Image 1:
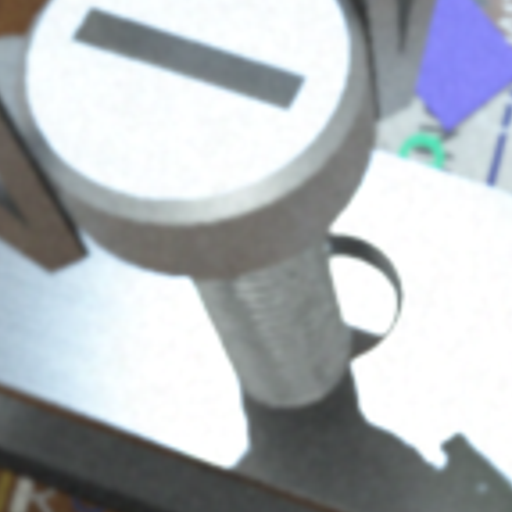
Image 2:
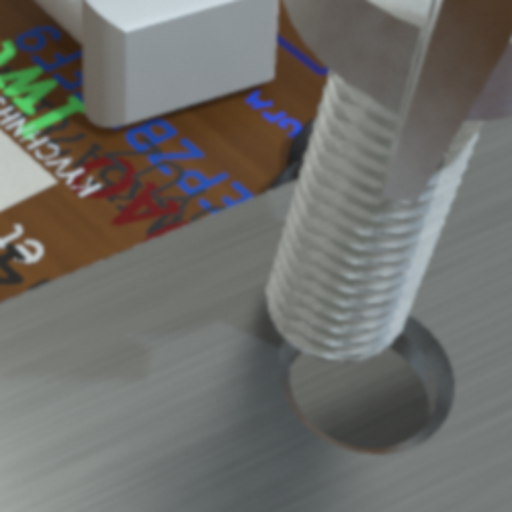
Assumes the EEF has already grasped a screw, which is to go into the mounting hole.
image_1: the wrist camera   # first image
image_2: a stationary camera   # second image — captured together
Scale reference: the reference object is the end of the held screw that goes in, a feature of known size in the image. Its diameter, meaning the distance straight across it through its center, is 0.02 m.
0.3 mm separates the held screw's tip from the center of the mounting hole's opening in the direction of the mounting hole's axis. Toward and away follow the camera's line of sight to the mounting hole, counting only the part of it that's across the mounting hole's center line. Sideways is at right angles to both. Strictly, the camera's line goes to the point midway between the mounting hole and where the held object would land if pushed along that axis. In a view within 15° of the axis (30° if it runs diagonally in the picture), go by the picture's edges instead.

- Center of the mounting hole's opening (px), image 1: [330, 297]
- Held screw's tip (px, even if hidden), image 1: [290, 351]
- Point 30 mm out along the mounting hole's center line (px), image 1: [306, 205]
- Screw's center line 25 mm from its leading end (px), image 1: [267, 284]
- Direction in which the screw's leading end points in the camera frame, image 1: [0.00, 0.41, 0.91]
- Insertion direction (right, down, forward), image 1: [0.01, 0.43, 0.90]
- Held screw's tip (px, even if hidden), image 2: [334, 306]
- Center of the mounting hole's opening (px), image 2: [366, 375]
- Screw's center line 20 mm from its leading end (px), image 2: [363, 223]
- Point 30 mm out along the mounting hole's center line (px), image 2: [418, 252]
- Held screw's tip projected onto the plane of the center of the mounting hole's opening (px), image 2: [334, 307]
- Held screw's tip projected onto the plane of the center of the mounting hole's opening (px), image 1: [290, 352]
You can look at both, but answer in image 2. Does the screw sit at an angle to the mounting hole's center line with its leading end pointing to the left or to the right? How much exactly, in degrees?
1 degree right
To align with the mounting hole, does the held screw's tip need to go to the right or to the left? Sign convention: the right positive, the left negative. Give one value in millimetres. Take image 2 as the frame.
+7.6
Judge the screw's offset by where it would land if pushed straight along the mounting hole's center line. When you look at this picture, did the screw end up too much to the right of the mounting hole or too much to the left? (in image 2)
left
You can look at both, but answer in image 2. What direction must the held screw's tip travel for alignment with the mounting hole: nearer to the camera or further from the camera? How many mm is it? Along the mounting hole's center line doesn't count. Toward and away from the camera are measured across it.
8.5 mm nearer
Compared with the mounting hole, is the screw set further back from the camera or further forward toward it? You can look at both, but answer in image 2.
Further back
